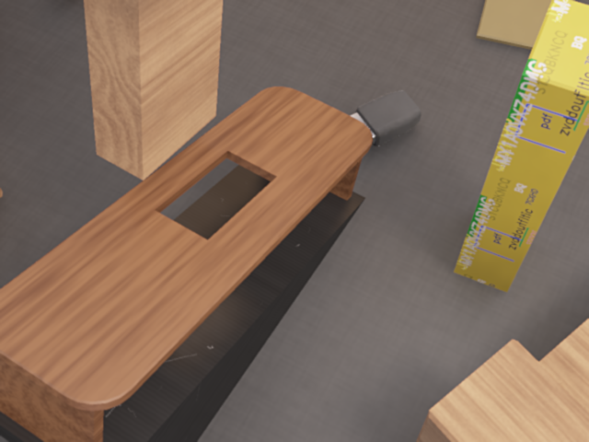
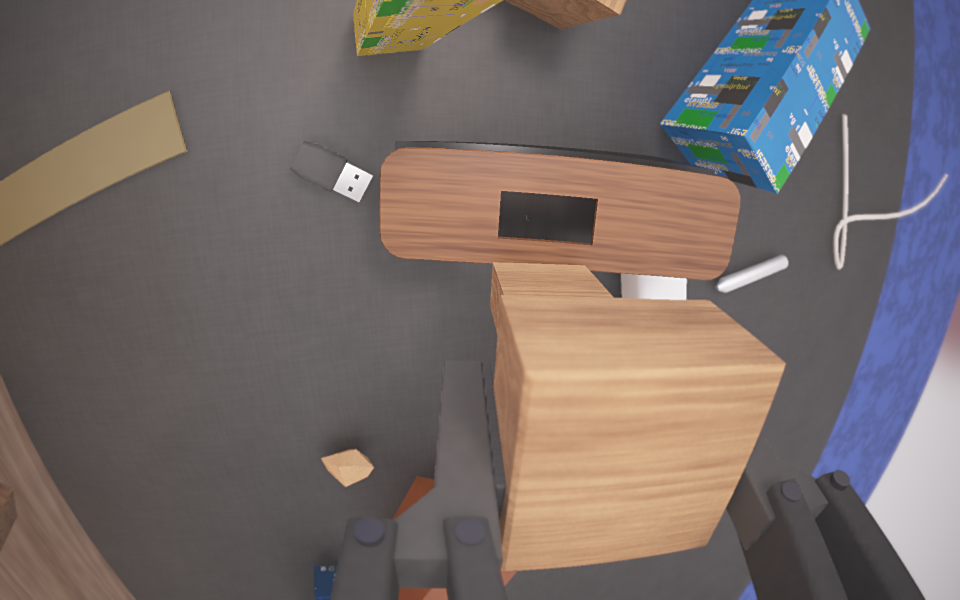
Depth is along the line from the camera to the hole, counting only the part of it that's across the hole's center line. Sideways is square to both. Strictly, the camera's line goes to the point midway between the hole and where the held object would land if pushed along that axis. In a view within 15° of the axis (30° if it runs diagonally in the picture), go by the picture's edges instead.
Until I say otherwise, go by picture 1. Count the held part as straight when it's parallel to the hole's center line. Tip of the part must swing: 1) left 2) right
1

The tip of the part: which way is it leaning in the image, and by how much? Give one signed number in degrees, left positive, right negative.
-3°

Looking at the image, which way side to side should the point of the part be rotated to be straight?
Left

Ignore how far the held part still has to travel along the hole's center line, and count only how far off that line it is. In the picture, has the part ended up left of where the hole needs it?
Yes

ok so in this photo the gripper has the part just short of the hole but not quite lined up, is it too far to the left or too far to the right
too far to the left

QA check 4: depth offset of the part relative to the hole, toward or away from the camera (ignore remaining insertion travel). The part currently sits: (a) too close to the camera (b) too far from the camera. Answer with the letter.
b

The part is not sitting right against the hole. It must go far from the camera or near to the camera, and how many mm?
Near to the camera, by 13.7 mm.

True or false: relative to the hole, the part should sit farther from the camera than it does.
False

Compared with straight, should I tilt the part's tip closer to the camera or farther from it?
Closer to the camera.
